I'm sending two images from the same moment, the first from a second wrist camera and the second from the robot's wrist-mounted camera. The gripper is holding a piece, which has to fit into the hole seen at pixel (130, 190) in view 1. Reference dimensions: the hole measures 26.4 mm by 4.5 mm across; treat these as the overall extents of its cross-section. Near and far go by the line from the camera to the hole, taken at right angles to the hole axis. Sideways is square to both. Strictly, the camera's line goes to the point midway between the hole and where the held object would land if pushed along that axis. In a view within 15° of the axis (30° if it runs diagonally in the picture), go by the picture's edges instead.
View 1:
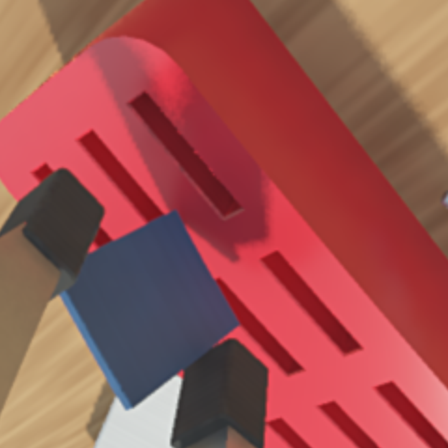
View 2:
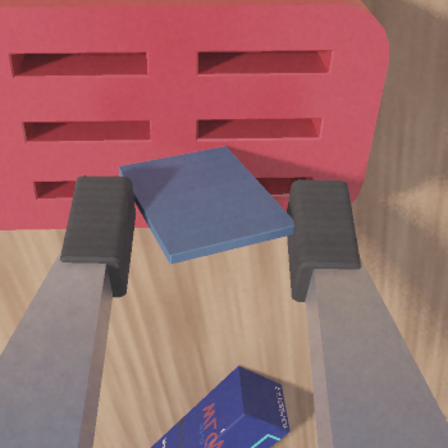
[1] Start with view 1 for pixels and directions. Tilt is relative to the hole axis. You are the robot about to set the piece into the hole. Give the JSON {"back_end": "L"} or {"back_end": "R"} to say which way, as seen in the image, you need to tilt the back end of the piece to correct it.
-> {"back_end": "R"}
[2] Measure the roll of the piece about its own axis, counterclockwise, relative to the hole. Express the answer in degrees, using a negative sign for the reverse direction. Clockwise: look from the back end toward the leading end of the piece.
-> 0
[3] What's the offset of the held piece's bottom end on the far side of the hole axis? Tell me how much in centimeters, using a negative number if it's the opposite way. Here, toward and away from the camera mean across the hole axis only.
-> 0.2
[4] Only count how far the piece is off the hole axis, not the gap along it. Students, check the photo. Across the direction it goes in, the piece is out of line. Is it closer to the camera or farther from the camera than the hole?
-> Farther
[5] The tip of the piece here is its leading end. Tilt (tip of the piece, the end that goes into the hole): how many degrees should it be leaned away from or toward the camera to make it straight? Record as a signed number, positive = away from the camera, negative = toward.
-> -6°
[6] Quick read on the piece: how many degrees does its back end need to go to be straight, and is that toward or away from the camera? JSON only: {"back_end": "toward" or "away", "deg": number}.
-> {"back_end": "away", "deg": 6}
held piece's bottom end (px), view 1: [204, 268]
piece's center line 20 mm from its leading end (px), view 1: [137, 312]
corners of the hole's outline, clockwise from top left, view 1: [76, 140], [91, 129], [184, 239], [168, 247]
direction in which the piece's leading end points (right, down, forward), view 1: [0.41, -0.19, 0.89]
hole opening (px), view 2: [259, 129]
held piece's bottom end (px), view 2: [173, 159]
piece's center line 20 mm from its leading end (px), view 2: [209, 208]
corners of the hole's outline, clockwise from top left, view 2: [197, 121], [322, 119], [319, 138], [197, 139]
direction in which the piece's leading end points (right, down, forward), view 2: [-0.36, -0.56, 0.75]
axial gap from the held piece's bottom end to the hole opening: 0.4 cm
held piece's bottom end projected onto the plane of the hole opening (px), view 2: [173, 150]
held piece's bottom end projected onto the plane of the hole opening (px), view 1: [212, 255]
